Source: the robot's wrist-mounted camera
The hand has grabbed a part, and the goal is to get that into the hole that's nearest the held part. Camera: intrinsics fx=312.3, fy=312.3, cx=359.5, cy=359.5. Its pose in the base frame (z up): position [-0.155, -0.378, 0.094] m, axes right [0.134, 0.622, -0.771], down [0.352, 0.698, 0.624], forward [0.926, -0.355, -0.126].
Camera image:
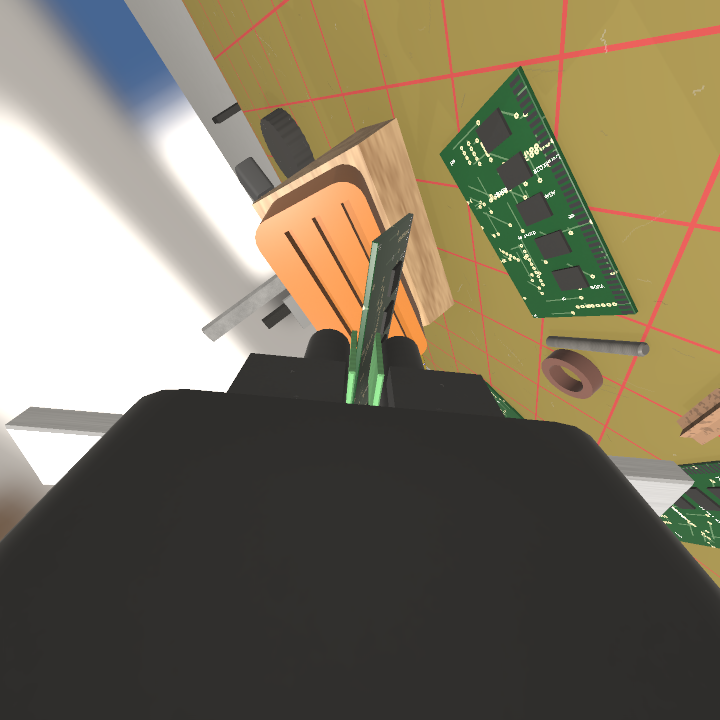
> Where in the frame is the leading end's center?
(389, 321)
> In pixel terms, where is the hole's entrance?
(385, 287)
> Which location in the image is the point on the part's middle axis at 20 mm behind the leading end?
(375, 345)
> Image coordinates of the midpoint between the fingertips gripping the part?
(363, 356)
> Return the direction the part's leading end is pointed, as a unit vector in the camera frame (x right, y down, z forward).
[0.32, -0.52, 0.79]
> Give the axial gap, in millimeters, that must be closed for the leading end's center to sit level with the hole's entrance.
27 mm
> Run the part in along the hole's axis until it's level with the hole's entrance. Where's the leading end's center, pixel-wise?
(385, 286)
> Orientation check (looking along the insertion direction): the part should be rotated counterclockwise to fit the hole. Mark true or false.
True
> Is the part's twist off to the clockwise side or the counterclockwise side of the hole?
clockwise
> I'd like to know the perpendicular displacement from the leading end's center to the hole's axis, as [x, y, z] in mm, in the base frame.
[0.5, 0.2, 0.1]
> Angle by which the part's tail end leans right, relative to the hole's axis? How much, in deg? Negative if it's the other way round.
-16.8
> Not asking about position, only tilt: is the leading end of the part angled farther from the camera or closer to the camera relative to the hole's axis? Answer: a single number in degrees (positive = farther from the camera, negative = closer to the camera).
13.2
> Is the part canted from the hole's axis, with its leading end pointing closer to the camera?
No
